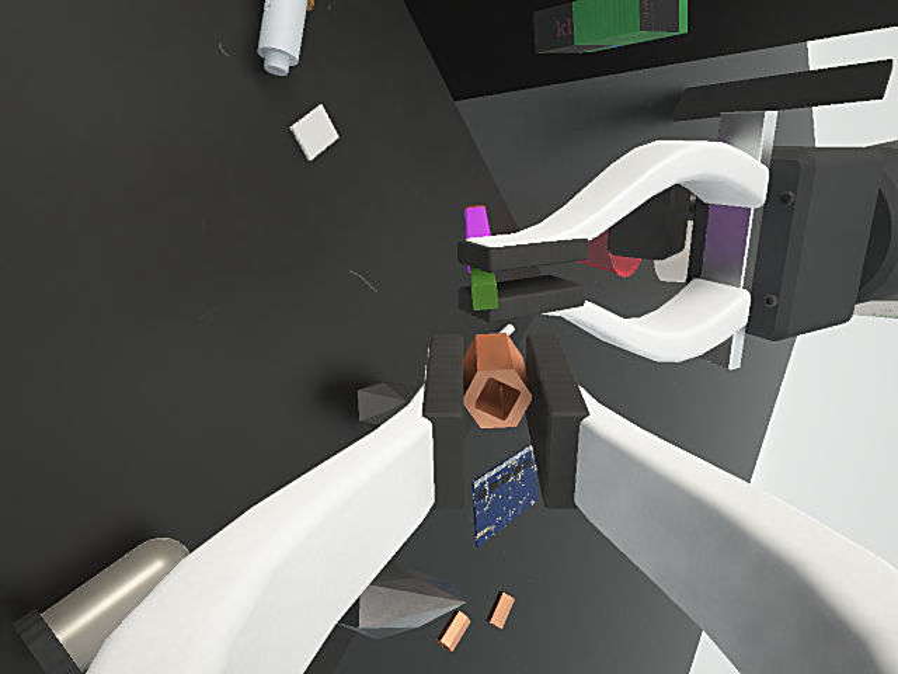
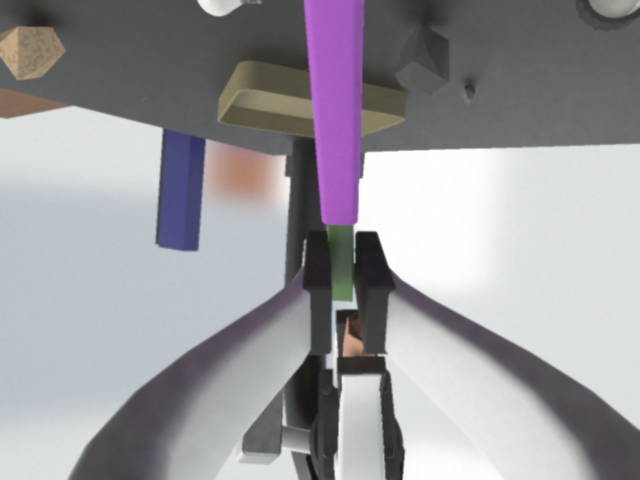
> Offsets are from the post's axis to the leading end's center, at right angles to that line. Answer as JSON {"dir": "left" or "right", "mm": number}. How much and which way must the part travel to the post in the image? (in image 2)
{"dir": "left", "mm": 7.0}

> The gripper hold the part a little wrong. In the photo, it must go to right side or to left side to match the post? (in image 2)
Left side

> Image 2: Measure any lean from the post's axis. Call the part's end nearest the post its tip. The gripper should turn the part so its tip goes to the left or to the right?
So the tip goes to the left.
